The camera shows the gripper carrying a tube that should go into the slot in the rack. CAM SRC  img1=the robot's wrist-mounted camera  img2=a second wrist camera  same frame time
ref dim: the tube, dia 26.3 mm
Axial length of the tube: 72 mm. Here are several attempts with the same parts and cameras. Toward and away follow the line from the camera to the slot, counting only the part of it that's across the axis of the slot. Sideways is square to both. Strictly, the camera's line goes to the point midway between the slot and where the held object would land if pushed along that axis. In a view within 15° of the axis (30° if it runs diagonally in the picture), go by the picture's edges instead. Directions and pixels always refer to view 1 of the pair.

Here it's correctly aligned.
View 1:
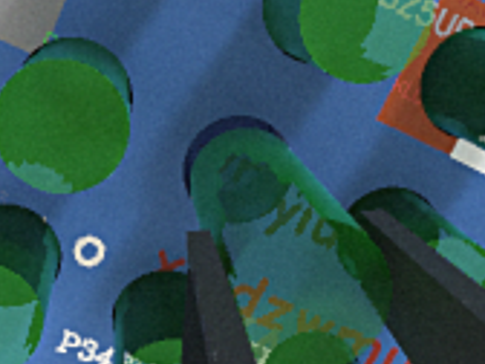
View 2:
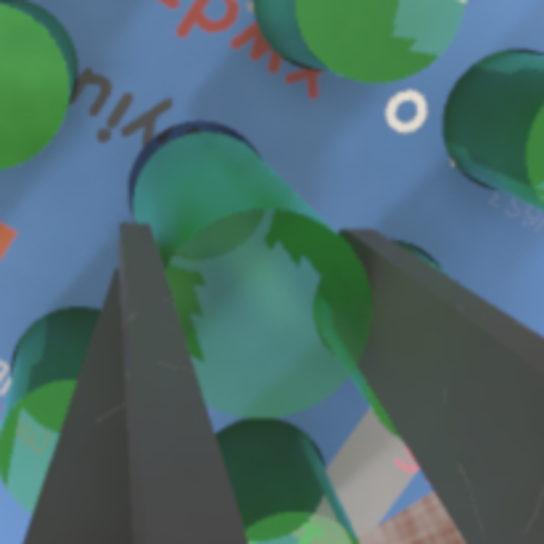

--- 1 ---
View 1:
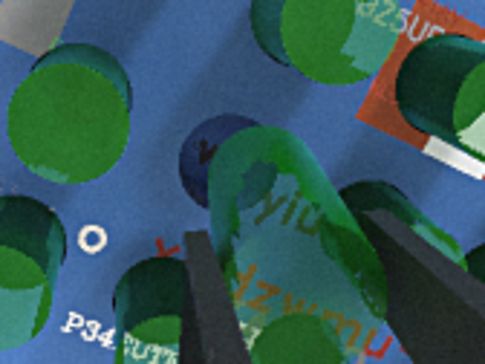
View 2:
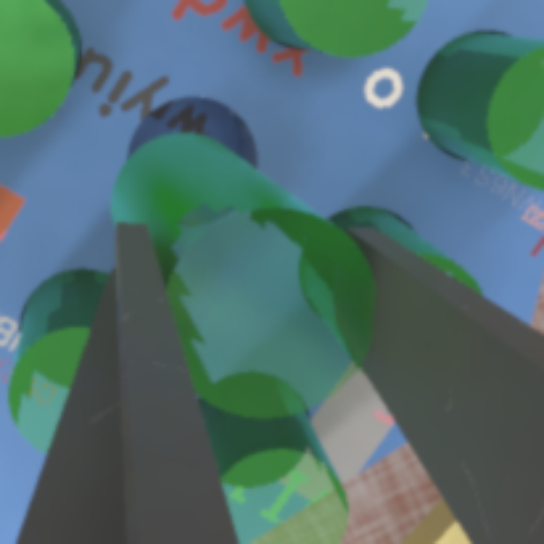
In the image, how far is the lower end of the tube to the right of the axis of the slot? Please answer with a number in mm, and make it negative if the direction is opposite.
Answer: 4.3
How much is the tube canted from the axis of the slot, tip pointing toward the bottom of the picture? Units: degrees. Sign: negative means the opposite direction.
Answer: -1
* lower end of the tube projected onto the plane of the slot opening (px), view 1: (244, 151)
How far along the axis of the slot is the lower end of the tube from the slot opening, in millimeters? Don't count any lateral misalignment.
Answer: Can't tell exactly from this far: probably 12 to 36 mm. A closer look would help.

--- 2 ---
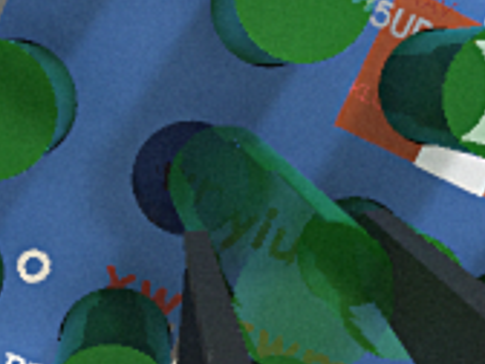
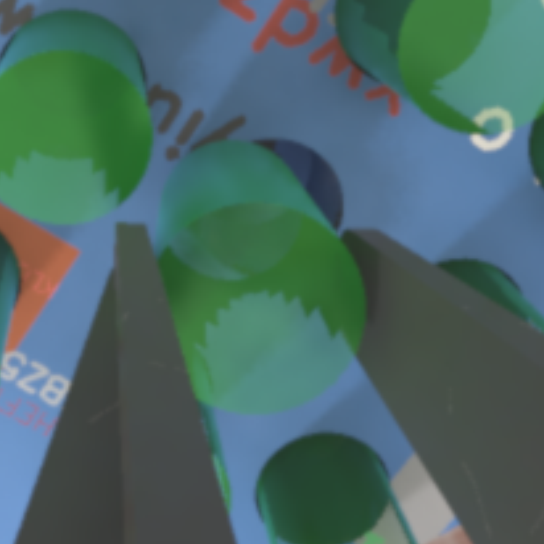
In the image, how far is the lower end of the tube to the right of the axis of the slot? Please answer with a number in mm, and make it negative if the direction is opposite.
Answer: 7.7
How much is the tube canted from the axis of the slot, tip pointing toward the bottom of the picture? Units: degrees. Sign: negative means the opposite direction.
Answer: -7
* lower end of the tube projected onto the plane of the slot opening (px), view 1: (222, 177)
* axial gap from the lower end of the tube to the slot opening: 2.1 mm

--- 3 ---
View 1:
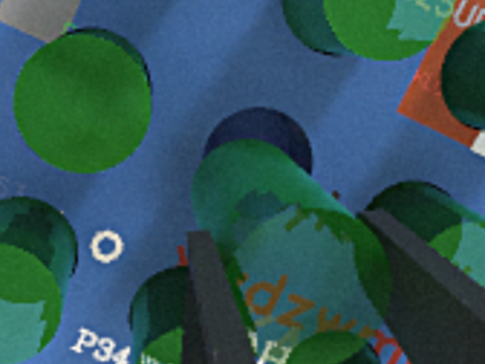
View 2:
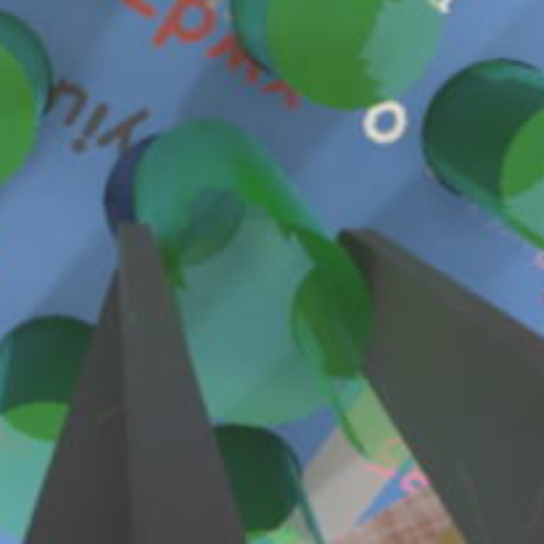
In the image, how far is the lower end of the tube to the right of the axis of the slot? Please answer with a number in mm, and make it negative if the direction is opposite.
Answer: -4.2
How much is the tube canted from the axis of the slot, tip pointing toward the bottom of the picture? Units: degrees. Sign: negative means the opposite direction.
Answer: 0
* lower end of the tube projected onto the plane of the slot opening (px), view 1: (240, 185)
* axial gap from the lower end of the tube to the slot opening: 9.0 mm

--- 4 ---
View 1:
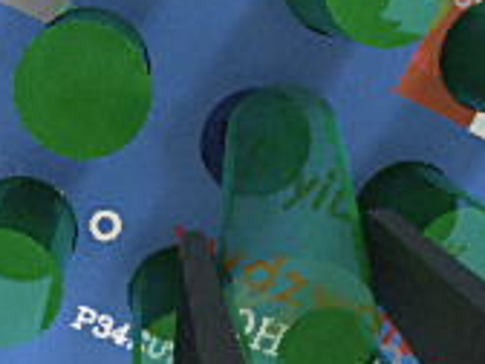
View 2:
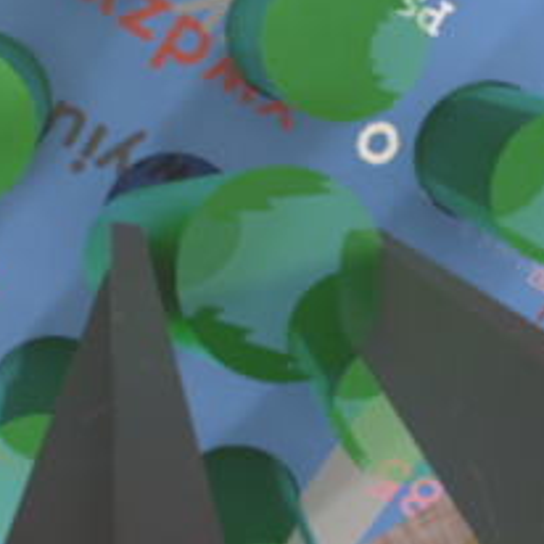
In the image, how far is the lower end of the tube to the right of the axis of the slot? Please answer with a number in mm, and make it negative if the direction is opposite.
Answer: 4.2
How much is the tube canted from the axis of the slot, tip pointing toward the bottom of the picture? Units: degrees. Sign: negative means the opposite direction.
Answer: -13
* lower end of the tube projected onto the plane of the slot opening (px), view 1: (273, 125)
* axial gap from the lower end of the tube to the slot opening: 13.2 mm

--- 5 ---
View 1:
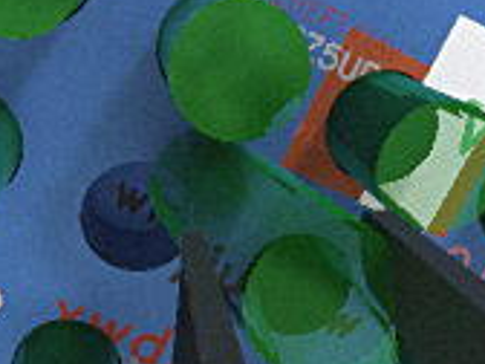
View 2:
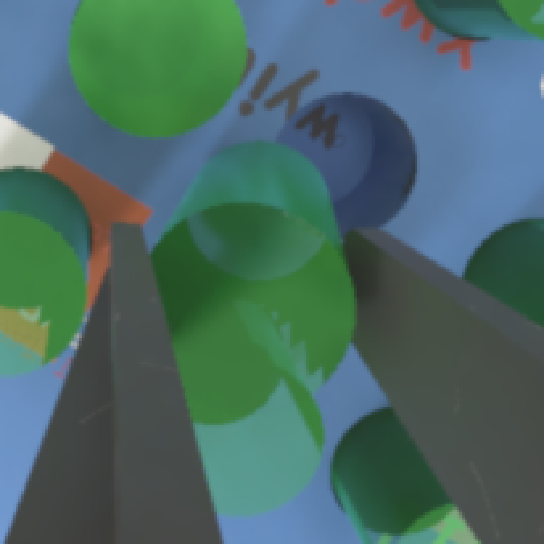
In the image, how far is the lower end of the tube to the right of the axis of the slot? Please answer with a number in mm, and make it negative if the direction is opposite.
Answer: 16.7
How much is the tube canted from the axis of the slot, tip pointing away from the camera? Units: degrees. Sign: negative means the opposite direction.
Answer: -2
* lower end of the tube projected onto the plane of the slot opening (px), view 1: (200, 178)
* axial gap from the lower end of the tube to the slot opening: 3.6 mm
